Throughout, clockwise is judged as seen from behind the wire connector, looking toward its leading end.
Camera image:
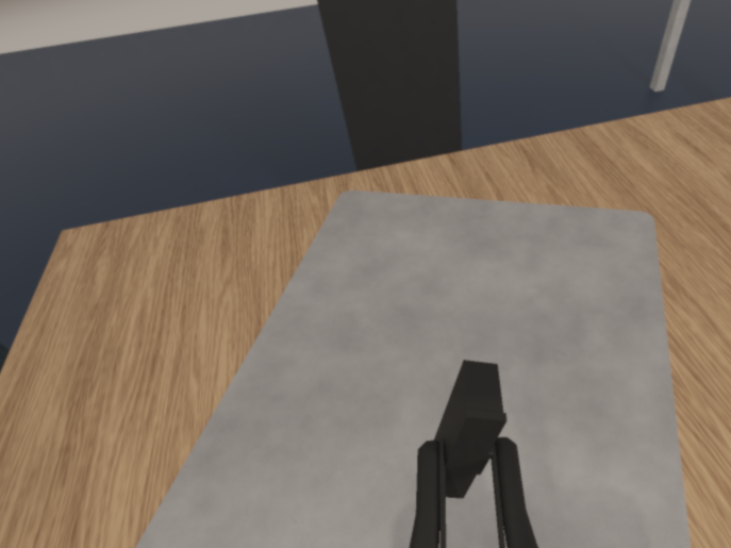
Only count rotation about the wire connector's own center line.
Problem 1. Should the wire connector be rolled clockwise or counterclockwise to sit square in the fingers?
Counterclockwise
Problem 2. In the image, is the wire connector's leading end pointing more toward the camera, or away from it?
Away
